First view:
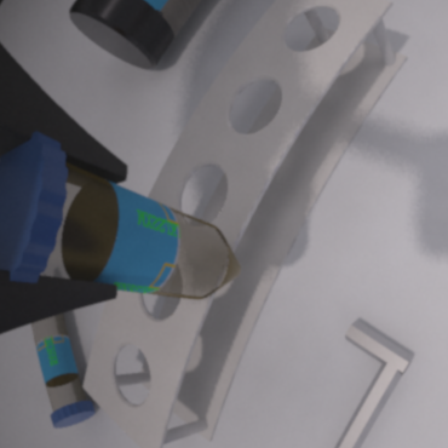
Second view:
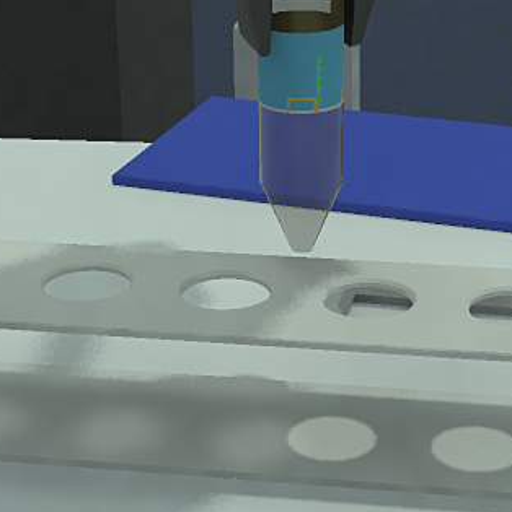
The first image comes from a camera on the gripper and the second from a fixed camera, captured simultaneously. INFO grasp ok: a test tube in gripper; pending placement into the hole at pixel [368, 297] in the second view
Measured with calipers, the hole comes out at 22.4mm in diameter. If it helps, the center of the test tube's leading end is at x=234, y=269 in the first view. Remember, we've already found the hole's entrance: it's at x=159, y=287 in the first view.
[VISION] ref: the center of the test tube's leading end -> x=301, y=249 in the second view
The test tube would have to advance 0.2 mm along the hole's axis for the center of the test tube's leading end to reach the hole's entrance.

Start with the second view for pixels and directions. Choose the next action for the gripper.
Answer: Shift the test tube 17.0 mm right and 30.6 mm toward the camera. Then slide it straight in.
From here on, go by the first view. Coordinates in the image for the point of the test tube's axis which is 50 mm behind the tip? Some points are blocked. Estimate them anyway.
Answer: x=124, y=241
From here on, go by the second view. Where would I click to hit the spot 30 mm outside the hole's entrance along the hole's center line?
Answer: x=369, y=184
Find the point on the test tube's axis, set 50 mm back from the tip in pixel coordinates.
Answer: x=300, y=66
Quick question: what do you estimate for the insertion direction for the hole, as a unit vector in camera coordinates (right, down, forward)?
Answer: [0.01, 0.91, 0.41]
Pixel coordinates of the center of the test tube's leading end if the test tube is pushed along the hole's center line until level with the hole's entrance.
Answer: x=301, y=249
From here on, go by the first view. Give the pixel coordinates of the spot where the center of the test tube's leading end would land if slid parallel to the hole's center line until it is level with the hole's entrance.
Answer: x=234, y=269
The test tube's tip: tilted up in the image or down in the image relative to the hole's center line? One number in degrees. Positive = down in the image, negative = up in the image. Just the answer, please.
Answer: 0
